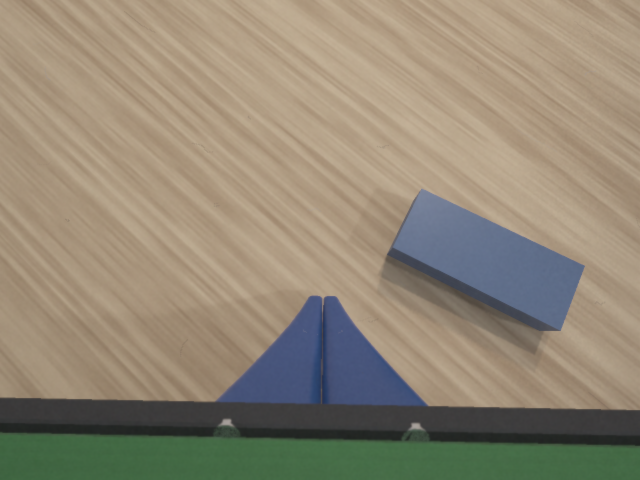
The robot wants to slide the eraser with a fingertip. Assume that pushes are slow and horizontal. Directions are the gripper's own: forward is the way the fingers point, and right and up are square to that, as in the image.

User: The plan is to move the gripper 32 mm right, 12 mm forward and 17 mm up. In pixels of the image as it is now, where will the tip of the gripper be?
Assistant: (416, 247)

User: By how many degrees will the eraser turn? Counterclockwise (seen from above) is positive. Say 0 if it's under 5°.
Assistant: -15

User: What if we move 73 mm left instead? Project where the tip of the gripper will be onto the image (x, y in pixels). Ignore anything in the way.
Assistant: (103, 303)

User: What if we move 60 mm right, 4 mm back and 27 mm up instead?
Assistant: (525, 237)
